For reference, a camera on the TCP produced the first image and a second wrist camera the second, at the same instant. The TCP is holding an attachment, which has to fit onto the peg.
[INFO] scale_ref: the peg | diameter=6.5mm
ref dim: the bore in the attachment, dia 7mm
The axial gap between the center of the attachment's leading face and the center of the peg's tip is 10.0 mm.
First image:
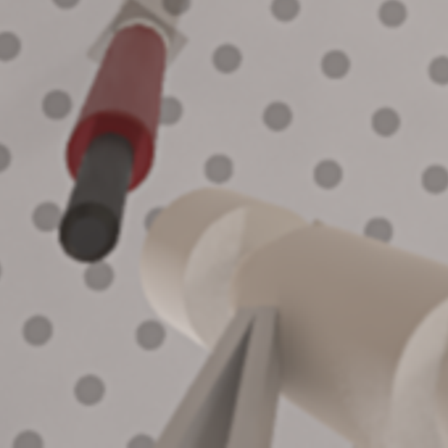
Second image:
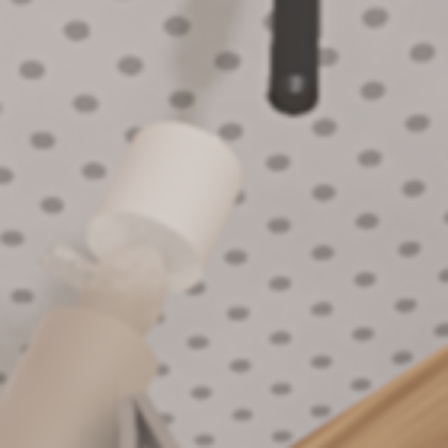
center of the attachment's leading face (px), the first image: [207, 258]
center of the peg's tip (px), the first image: [88, 236]
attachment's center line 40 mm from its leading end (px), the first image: [377, 341]
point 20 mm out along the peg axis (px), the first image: [72, 295]
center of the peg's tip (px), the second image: [293, 103]
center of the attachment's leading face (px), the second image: [188, 161]
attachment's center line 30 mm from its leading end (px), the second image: [91, 362]
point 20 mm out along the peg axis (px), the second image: [290, 216]
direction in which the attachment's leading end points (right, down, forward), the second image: [0.31, -0.72, 0.61]
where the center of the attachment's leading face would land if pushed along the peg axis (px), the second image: [193, 107]
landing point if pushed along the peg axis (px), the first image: [206, 231]

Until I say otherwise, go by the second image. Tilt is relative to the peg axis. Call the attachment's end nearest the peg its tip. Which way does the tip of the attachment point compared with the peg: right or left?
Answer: Right

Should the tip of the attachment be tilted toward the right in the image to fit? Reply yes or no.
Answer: no

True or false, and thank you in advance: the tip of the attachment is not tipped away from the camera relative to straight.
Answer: True

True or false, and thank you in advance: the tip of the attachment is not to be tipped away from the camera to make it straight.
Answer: False

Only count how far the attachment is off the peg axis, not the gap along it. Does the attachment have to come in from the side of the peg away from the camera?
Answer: Yes
